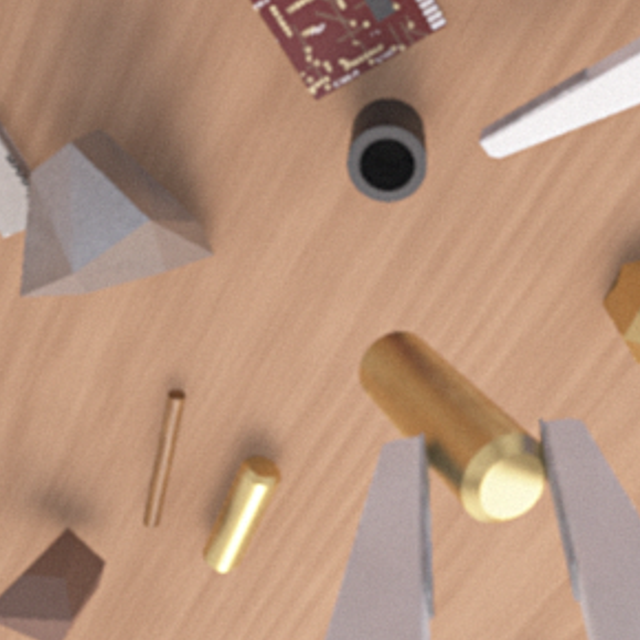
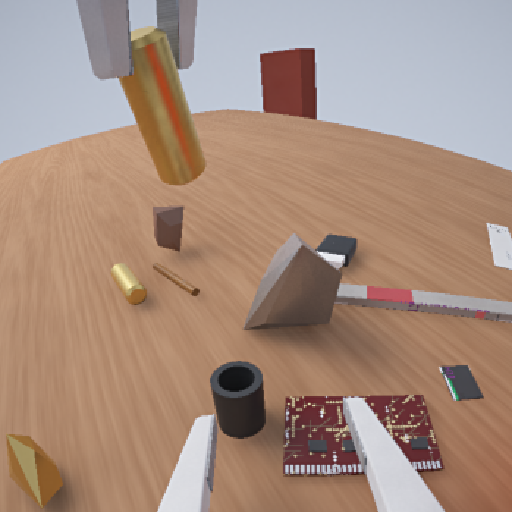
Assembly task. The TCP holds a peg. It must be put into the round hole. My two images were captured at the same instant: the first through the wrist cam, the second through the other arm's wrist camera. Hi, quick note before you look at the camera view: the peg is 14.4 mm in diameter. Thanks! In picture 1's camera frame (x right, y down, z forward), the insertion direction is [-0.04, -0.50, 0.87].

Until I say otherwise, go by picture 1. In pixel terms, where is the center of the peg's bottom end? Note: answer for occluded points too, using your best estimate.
[391, 363]
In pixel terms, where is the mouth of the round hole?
[387, 165]
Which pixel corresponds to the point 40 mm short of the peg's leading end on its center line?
[493, 466]
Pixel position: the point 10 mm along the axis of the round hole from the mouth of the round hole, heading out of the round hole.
[386, 179]
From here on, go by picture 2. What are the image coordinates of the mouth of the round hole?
[236, 378]
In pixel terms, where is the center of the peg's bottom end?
[184, 174]
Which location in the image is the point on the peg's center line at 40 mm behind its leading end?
[141, 55]
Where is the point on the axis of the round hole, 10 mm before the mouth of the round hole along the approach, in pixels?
[233, 358]
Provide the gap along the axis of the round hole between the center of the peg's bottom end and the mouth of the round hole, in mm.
79.1 mm
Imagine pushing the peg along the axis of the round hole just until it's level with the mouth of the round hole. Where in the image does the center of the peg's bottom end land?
[215, 373]
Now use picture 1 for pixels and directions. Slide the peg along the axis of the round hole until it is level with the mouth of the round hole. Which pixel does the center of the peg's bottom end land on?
[394, 197]
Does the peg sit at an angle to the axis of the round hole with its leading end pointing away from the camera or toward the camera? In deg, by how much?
away, 10 degrees
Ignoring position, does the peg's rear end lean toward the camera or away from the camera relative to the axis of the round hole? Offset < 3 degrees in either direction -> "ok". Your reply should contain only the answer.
toward
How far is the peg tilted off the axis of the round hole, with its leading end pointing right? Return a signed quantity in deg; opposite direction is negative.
-22
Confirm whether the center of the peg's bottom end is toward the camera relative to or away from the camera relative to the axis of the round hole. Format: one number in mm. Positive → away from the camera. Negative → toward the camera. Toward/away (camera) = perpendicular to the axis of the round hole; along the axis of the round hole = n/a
8.7
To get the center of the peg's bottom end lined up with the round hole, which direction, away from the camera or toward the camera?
toward
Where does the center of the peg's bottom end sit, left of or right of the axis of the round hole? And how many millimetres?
right, 2.1 mm
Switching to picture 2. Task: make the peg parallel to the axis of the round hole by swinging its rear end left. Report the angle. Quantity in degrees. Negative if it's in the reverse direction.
-9
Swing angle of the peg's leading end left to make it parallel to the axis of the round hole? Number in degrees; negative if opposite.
9
